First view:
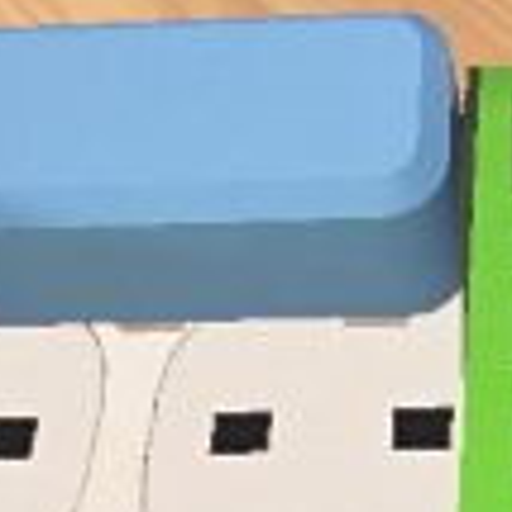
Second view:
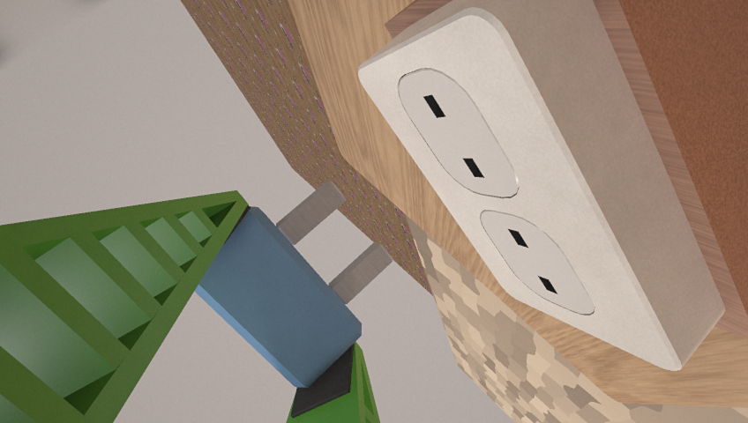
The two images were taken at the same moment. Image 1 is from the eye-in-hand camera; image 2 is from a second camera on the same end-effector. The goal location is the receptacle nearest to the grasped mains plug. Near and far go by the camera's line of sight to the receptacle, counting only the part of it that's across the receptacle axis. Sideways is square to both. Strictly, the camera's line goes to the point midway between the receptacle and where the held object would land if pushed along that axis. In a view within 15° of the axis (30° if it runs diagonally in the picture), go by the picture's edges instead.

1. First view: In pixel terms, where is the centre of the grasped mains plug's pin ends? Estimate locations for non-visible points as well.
(267,312)
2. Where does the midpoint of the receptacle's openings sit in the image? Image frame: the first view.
(331,430)
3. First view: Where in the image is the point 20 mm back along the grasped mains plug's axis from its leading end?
(219,222)
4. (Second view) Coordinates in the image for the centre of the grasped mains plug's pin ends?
(361,221)
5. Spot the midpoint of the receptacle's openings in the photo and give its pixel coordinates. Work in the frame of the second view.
(454,138)
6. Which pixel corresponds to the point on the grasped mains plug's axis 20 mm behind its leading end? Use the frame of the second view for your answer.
(305,271)
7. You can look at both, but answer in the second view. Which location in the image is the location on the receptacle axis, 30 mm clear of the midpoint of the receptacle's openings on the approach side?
(379,206)
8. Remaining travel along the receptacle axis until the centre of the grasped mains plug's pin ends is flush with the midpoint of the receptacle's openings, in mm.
36.2 mm
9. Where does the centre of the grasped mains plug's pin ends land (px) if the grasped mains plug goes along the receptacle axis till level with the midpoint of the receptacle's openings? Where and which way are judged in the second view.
(454,137)
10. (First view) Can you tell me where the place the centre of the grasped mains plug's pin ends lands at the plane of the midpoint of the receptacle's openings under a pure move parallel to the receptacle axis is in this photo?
(333,430)
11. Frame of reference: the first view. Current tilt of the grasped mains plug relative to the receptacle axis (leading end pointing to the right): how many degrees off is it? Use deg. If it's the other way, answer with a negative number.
0
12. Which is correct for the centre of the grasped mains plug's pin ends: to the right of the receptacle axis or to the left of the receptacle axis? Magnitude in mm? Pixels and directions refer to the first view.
Right, 0.2 mm
